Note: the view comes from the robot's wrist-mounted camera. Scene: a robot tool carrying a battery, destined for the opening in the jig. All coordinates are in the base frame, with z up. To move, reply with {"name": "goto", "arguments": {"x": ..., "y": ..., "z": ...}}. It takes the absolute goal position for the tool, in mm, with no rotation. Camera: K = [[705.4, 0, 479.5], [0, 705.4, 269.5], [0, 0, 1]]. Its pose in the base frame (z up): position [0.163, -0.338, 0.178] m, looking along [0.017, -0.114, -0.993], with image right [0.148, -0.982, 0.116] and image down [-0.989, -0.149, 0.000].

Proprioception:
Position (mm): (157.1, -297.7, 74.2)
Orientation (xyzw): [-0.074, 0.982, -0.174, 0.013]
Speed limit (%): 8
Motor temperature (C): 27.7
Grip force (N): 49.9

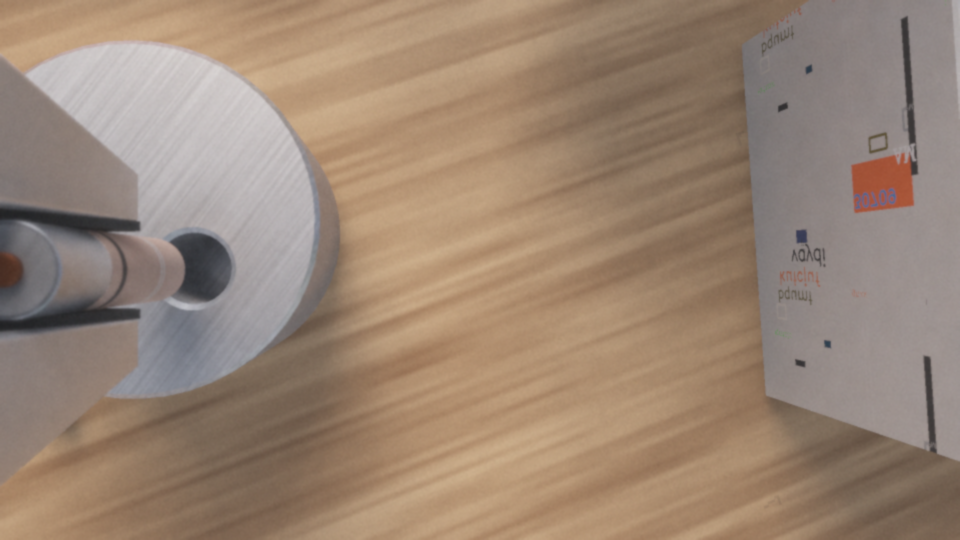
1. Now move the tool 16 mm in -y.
{"name": "goto", "arguments": {"x": 157.1, "y": -313.7, "z": 74.2}}
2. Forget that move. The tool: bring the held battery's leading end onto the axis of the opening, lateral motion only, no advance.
{"name": "goto", "arguments": {"x": 158.0, "y": -301.6, "z": 74.2}}
